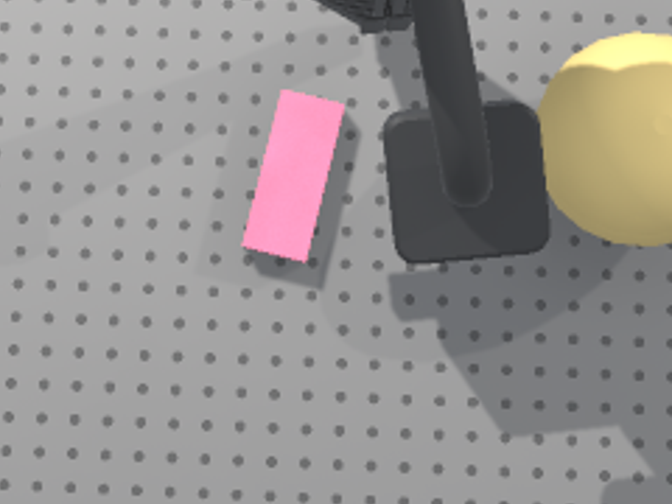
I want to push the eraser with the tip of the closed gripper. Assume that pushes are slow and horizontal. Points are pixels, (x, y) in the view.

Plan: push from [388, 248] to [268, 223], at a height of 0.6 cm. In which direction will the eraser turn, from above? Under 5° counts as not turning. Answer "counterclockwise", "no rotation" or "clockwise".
clockwise
